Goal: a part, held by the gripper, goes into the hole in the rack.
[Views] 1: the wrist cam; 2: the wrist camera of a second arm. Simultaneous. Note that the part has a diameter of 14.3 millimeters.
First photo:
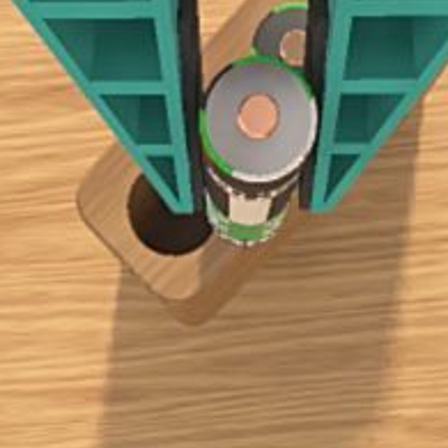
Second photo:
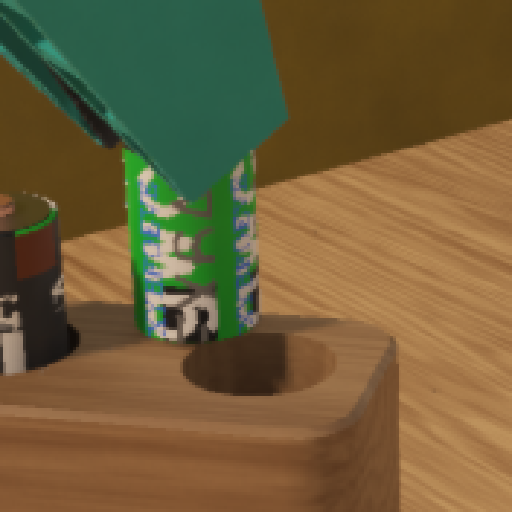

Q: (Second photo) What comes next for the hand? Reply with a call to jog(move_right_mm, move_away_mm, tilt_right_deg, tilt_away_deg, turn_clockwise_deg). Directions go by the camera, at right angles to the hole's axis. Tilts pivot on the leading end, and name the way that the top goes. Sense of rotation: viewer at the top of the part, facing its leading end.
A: jog(6.6, -11.7, 0, -1, 0)
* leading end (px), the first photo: (246, 206)
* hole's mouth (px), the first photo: (172, 208)
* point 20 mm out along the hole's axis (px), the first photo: (163, 181)
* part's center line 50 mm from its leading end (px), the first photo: (258, 118)
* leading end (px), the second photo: (197, 321)
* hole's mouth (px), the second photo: (259, 363)
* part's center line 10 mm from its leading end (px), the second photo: (193, 239)
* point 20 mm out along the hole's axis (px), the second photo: (252, 192)
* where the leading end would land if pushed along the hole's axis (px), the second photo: (198, 324)
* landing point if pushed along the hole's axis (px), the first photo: (245, 206)

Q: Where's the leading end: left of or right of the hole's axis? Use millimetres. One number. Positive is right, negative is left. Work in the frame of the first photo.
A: 13.5
